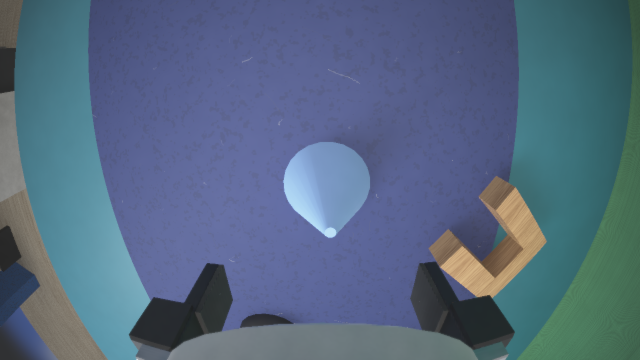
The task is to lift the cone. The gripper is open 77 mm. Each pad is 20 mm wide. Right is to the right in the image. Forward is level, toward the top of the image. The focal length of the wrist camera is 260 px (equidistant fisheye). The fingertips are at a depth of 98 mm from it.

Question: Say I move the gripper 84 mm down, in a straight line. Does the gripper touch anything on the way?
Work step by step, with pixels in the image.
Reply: Path of the gripper's tip: (321, 286) to (321, 201)
Height above the table: 122 mm to 38 mm
Nothing is in the way.
Answer: No

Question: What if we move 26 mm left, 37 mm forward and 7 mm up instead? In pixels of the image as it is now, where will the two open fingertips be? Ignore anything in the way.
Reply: (144, 206) and (361, 209)
